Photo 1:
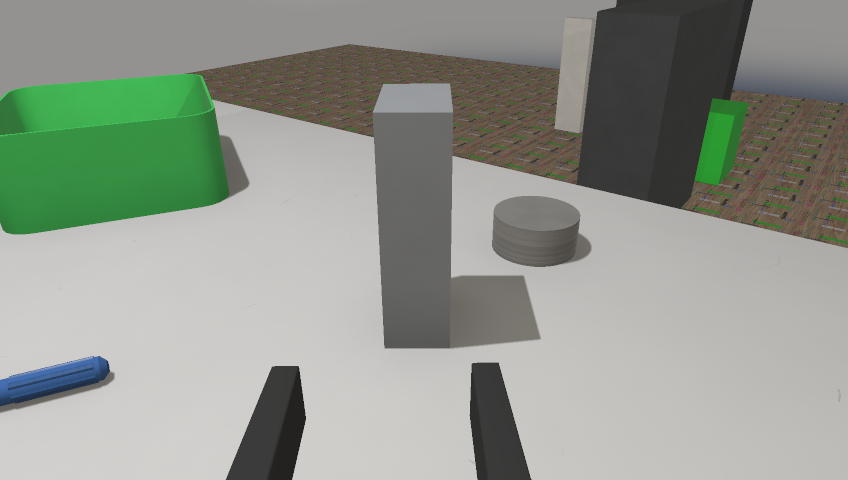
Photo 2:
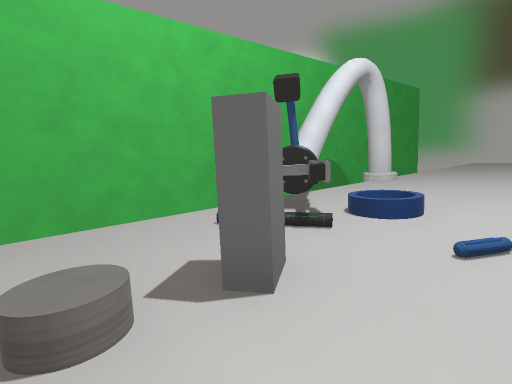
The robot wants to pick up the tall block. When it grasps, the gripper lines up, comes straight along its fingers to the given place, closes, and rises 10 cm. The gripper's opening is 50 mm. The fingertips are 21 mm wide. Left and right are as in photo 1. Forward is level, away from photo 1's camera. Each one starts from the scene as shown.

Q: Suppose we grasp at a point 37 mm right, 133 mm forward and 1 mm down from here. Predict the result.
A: A finger hits the tall block on the way in.

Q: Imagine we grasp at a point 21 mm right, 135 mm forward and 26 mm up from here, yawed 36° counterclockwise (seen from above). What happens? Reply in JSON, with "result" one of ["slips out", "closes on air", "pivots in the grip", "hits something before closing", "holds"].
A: {"result": "hits something before closing"}

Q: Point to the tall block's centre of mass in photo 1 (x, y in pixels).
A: [416, 217]

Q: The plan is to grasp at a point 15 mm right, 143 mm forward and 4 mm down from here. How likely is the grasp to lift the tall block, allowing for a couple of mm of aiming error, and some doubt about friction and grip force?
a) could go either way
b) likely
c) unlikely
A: a
